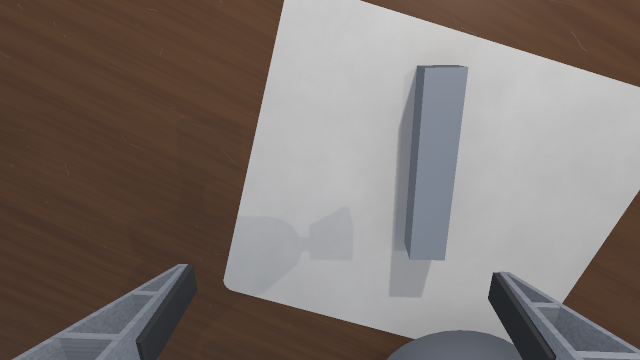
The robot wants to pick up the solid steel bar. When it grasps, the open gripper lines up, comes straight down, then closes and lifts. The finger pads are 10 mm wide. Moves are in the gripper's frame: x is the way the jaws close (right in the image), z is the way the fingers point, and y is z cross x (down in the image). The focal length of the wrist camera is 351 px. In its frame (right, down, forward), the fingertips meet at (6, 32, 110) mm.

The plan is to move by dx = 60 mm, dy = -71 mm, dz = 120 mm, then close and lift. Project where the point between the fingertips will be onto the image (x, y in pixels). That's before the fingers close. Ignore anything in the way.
(450, 40)

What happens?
The fingers miss it, and close on air.

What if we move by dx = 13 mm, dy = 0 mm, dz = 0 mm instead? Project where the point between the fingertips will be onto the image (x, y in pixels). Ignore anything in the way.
(380, 282)

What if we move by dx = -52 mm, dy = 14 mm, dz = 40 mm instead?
(221, 247)

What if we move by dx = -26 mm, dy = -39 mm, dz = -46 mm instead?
(175, 255)

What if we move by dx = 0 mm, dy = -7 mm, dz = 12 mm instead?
(339, 241)

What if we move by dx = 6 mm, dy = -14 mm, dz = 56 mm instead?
(353, 176)

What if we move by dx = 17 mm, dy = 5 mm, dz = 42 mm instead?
(379, 230)

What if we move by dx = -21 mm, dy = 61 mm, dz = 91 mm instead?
(305, 268)

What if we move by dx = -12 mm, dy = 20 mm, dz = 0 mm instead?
(303, 329)
